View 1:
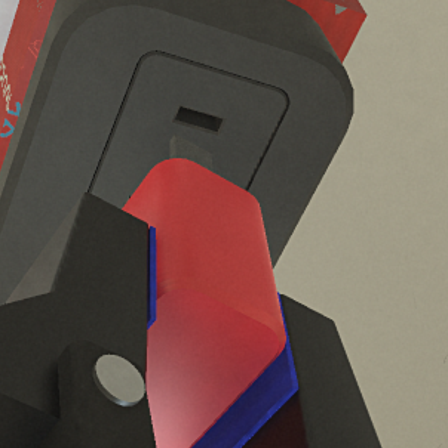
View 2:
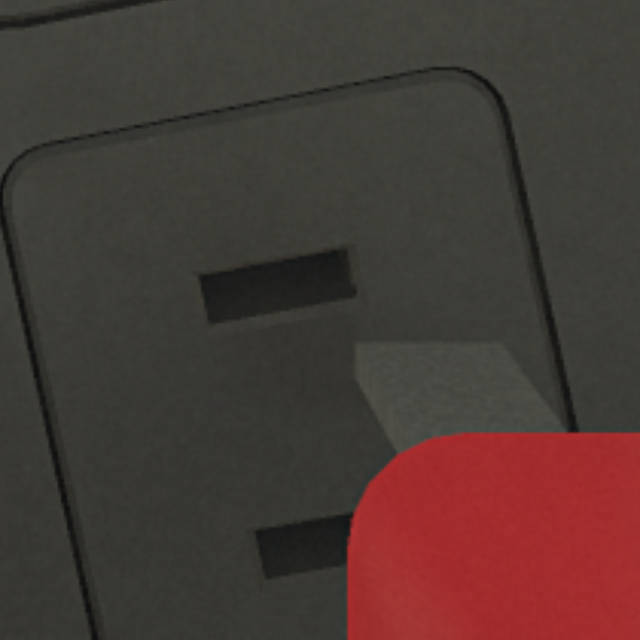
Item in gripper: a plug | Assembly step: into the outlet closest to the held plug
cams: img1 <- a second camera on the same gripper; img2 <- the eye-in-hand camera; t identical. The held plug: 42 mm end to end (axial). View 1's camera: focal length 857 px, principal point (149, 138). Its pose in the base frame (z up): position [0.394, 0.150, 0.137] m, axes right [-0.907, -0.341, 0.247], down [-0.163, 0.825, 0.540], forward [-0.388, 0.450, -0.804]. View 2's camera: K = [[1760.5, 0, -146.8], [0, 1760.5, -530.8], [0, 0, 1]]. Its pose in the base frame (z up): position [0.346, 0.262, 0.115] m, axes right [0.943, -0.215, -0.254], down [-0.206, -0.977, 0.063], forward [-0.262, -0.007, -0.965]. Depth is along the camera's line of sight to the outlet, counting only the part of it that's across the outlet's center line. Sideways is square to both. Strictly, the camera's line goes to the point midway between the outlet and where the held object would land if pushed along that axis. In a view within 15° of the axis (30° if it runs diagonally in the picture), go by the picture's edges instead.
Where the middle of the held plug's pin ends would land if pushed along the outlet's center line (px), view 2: (379, 398)
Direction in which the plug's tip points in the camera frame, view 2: [0.00, 0.00, 1.00]
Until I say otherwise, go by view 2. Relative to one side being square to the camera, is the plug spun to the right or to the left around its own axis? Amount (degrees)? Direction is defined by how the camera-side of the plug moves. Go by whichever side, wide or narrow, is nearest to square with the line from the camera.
Right, 29°
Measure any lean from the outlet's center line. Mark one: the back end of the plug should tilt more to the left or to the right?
left
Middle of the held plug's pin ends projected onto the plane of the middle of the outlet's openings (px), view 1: (162, 149)
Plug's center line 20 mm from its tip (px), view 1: (169, 257)
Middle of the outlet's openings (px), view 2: (307, 418)
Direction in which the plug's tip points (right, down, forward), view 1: [0.00, -0.48, 0.88]
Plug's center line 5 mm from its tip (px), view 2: (465, 574)
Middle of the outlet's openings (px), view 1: (184, 153)
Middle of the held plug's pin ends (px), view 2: (425, 502)
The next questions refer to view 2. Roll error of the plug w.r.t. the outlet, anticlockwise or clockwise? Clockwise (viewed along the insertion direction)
Clockwise
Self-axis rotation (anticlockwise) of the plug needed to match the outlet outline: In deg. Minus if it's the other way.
12
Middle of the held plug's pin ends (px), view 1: (166, 177)
